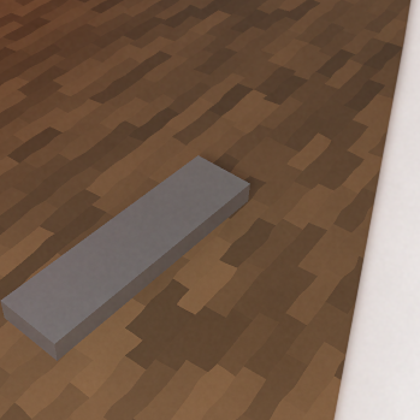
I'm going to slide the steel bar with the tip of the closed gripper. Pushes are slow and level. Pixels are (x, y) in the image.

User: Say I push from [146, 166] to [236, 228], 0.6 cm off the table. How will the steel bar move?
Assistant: It slides, and turns clockwise by about 40° (seen from above).
